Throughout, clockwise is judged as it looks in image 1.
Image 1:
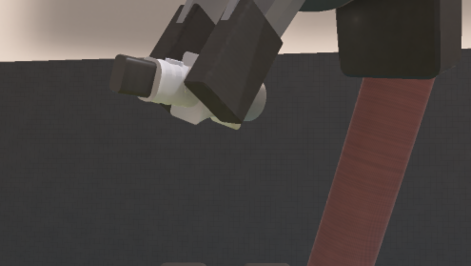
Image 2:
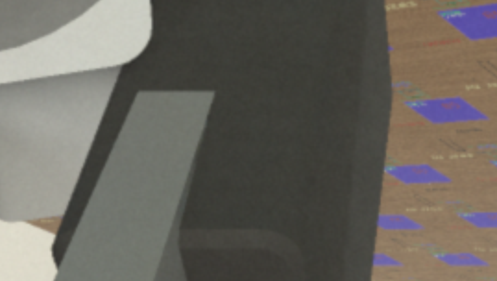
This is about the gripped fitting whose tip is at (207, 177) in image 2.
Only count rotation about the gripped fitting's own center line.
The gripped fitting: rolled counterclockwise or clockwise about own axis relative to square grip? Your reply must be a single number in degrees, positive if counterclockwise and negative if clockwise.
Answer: -10
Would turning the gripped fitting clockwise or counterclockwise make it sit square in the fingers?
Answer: counterclockwise
